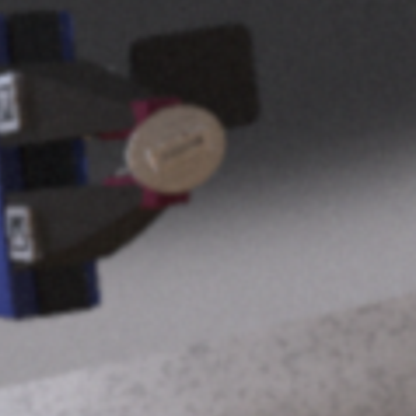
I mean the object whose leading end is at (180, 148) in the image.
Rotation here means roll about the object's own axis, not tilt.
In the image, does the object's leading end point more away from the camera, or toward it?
toward

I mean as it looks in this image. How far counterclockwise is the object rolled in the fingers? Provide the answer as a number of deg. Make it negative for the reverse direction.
+18

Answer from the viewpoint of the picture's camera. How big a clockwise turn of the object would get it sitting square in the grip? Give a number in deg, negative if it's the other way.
+18
